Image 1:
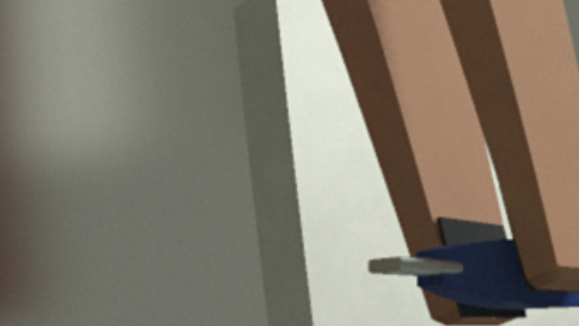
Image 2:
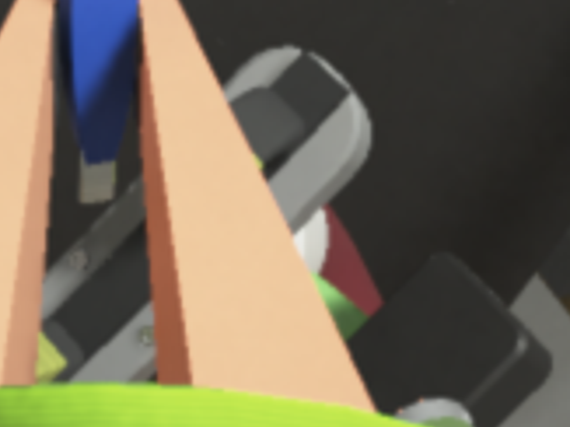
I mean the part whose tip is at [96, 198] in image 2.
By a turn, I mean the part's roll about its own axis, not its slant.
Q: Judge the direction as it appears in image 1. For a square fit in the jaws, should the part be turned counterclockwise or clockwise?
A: Counterclockwise
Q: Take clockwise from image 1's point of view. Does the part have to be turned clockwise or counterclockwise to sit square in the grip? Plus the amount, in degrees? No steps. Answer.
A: Counterclockwise, 16°
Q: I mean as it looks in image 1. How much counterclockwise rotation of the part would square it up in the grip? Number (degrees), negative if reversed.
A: +16
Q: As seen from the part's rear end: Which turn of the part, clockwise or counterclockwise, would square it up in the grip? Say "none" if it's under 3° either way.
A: Clockwise
